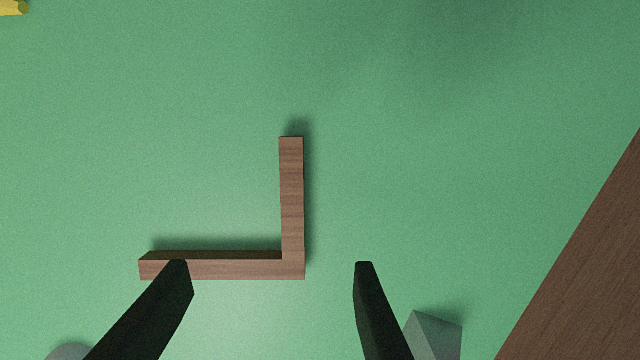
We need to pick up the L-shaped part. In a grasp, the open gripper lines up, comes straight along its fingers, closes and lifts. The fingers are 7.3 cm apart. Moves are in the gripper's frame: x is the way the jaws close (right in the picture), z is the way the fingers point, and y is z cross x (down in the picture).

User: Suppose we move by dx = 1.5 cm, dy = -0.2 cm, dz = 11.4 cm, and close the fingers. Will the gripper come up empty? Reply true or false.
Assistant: false

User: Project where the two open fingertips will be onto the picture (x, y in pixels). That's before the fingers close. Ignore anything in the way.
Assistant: (264, 168) and (358, 169)
